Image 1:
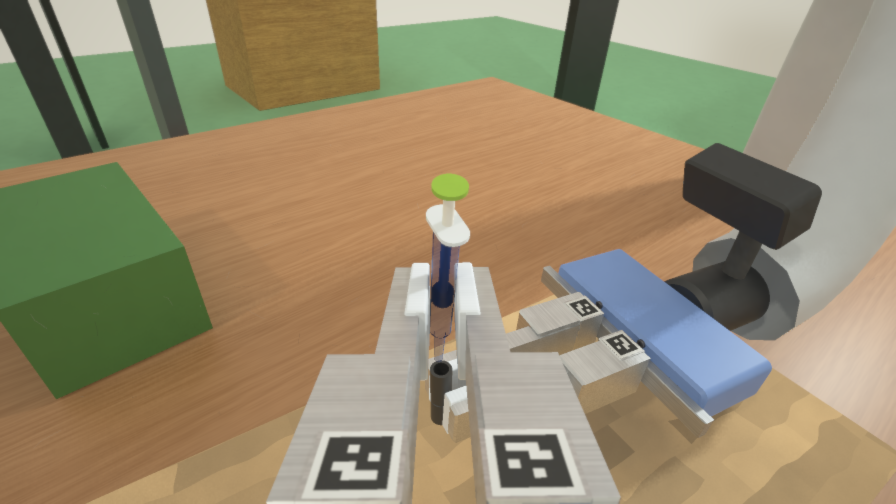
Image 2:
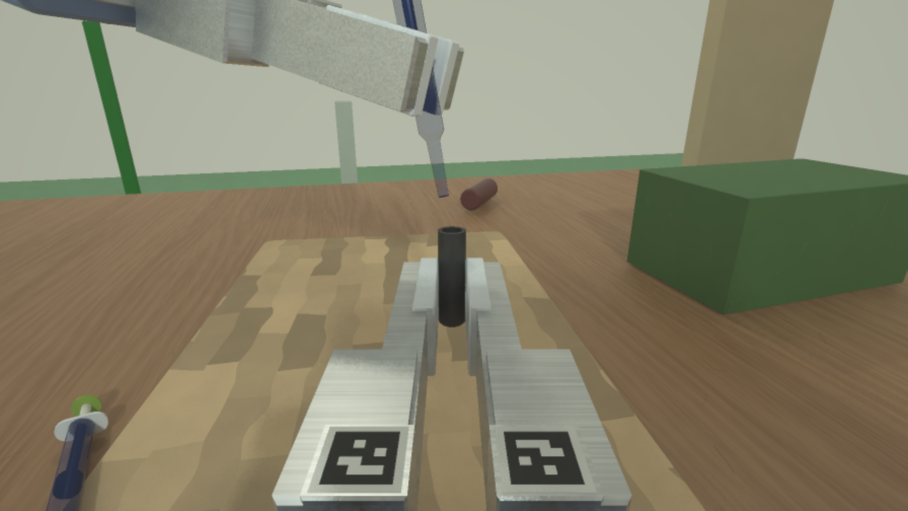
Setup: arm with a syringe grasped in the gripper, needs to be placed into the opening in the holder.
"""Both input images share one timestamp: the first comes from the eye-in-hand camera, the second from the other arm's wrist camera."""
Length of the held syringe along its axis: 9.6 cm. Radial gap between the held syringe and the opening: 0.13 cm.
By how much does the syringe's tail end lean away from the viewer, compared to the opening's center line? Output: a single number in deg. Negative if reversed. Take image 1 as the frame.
-10.4

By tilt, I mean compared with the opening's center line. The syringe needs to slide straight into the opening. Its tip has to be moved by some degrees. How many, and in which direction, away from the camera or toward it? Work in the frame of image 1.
10.4 degrees, toward the camera.

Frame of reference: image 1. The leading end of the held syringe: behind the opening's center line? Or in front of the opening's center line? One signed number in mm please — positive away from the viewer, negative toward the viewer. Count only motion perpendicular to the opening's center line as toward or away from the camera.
-4

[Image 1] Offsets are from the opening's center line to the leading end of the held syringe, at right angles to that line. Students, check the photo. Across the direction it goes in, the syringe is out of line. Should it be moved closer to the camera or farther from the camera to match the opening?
Farther

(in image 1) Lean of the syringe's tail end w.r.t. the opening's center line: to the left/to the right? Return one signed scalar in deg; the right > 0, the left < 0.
2.1
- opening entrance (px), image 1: [441, 368]
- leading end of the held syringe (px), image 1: [438, 358]
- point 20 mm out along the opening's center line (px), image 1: [441, 338]
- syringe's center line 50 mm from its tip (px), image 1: [443, 286]
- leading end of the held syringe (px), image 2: [443, 196]
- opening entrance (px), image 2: [451, 230]
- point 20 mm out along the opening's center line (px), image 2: [451, 174]
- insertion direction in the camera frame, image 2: [0.00, 0.95, 0.33]
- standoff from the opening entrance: 12 mm
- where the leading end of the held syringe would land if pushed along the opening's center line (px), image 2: [443, 227]
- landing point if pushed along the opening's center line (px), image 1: [438, 375]
